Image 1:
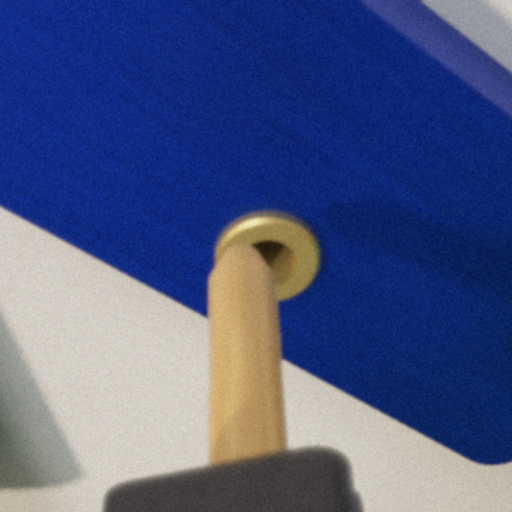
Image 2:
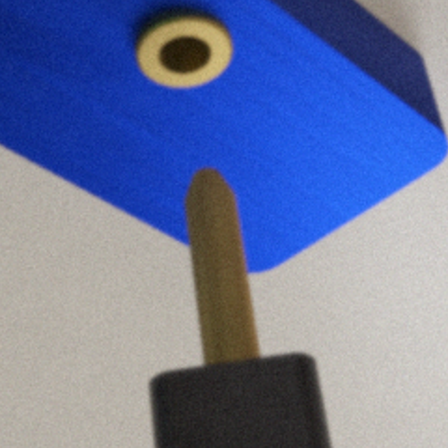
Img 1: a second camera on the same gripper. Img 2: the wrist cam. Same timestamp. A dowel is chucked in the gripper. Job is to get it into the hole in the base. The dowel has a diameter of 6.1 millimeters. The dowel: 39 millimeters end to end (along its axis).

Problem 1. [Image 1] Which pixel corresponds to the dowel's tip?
(241, 258)
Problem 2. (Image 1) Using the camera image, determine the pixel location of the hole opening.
(267, 263)
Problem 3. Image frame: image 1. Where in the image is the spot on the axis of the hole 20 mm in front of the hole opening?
(275, 395)
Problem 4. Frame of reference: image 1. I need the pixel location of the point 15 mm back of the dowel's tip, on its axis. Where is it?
(245, 374)
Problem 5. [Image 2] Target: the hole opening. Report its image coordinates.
(184, 55)
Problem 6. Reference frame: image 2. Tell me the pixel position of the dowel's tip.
(206, 176)
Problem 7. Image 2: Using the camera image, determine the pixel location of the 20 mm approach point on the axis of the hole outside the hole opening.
(202, 186)
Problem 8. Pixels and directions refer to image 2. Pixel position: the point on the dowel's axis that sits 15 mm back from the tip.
(220, 277)
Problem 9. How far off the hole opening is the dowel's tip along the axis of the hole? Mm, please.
10.9 mm
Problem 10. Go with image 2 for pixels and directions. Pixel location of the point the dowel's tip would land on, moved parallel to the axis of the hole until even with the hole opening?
(197, 109)
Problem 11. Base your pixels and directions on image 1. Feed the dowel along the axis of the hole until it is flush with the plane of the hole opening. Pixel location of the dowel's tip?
(239, 193)
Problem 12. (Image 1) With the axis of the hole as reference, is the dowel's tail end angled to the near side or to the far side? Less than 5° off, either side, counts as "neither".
neither
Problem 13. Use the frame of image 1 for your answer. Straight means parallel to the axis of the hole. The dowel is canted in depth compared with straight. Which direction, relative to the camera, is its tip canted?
Toward the camera
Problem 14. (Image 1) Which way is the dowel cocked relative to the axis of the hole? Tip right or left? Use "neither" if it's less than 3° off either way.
neither
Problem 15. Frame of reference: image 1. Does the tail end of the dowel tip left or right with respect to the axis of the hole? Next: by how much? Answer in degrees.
0°
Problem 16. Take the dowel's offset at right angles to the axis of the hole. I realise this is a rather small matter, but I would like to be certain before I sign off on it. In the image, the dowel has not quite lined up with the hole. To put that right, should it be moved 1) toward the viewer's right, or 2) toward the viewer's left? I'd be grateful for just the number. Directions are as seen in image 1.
1
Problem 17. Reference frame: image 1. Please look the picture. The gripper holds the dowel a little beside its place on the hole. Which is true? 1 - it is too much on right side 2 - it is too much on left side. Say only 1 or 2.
2
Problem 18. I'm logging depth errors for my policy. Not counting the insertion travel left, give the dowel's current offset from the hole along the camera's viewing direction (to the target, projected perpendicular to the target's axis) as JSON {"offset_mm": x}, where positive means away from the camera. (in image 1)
{"offset_mm": -9.1}
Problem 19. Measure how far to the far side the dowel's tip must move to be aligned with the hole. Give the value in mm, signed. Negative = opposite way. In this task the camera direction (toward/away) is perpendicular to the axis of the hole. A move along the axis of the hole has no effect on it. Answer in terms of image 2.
-9.5
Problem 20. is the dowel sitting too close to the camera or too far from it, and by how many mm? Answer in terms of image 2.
too far from the camera, 9.5 mm
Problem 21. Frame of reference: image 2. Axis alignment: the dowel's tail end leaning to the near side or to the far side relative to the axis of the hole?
Near side
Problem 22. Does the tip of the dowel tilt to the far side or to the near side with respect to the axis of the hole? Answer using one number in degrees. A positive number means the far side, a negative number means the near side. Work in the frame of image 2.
2
